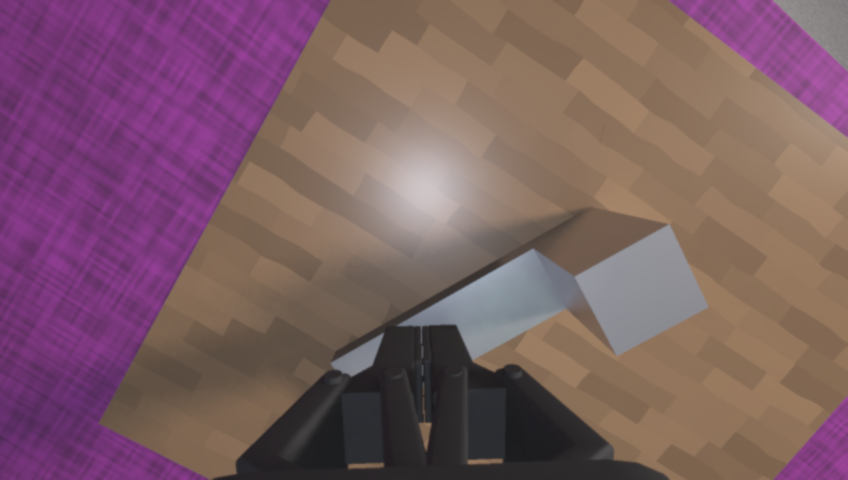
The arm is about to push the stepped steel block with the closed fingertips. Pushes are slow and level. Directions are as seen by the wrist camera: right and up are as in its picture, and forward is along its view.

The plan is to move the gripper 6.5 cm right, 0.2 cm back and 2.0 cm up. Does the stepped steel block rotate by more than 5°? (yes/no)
no
